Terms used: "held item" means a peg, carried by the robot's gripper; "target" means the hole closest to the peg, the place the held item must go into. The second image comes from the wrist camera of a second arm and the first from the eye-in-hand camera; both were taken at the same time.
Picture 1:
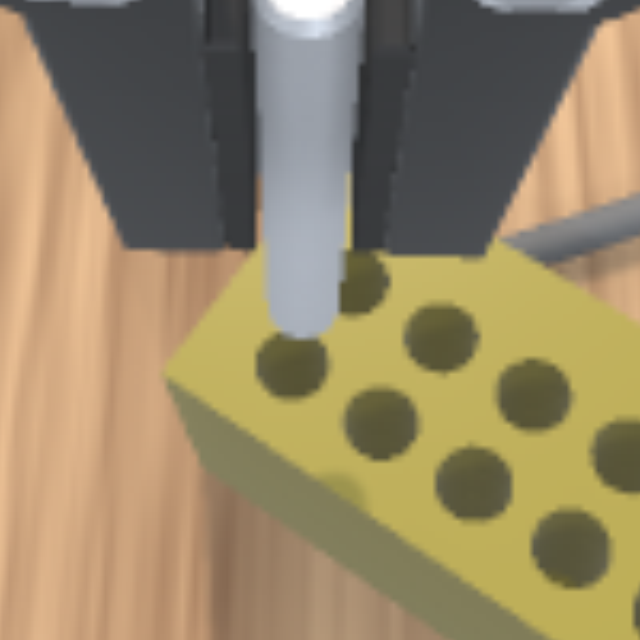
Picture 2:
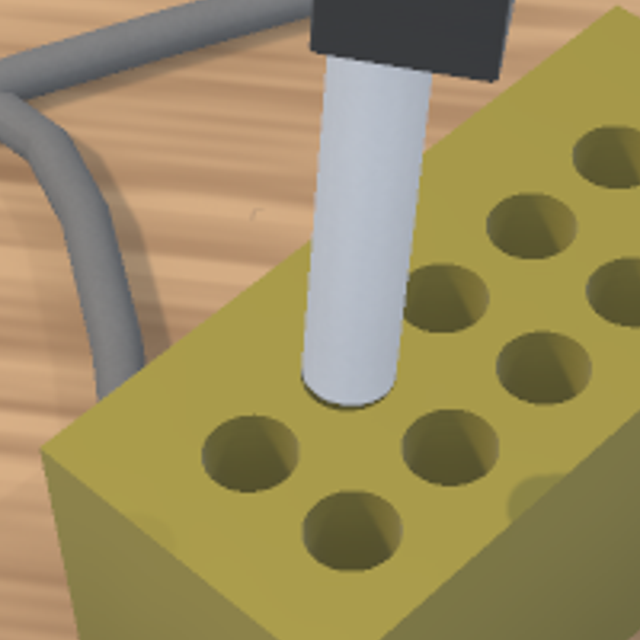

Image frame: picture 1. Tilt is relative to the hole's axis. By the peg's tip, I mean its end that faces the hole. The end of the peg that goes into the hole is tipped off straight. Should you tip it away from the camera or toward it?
toward
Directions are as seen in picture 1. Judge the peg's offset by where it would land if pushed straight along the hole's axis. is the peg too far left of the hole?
no
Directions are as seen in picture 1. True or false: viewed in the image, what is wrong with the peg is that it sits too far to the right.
True
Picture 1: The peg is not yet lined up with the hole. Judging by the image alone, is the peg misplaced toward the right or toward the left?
Toward the right
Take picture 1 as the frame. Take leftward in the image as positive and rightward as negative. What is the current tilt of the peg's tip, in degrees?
3°
